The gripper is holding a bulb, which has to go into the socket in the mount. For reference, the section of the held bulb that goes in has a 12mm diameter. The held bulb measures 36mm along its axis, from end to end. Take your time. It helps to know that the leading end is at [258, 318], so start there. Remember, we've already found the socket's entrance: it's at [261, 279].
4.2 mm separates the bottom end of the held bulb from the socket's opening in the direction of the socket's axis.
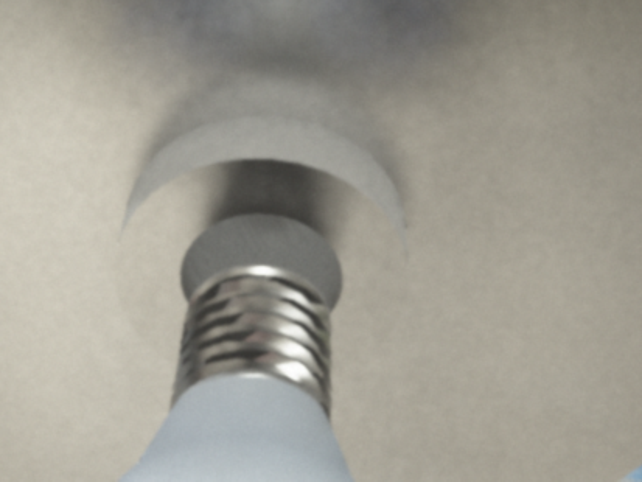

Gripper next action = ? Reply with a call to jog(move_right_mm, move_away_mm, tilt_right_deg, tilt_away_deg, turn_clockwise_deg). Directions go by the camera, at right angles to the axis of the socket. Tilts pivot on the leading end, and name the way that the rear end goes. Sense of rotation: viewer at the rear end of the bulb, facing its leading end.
jog(0.0, -0.3, 0, 0, 0)
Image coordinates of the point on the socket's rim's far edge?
[256, 341]
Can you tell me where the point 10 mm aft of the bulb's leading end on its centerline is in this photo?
[250, 416]
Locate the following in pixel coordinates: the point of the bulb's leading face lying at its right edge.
[330, 324]
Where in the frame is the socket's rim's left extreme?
[180, 273]
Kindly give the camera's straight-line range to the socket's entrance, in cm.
11.1 cm
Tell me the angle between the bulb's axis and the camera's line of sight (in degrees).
43°
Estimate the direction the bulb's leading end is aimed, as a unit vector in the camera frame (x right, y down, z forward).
[0.02, -0.42, 0.91]
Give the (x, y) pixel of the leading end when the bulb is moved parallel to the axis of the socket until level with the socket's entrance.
[261, 282]
